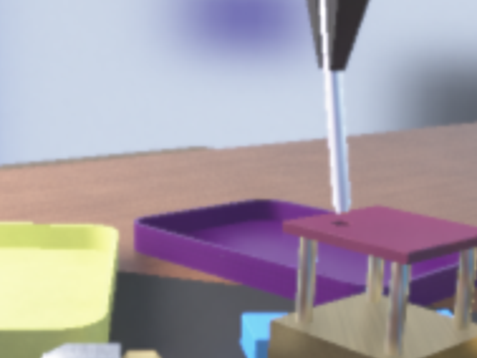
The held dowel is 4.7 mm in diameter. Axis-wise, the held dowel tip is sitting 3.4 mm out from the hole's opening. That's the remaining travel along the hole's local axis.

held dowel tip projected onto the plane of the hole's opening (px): (341, 224)
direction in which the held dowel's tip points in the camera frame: [0.06, 1.00, -0.05]
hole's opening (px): (342, 223)

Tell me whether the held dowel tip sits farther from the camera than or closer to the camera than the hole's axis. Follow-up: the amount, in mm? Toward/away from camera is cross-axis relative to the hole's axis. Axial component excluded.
Can't tell exactly from this view: probably between 13.0 mm closer and 2.0 mm farther. A closer look or another angle would help.
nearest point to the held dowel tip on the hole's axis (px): (342, 211)

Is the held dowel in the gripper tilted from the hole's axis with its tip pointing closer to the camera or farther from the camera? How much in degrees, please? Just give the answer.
19° closer

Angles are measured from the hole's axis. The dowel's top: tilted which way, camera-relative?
Away from the camera.

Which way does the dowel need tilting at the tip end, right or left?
Left

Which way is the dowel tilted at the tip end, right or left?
Right
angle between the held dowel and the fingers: 20°
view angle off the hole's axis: 78°
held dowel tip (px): (342, 212)
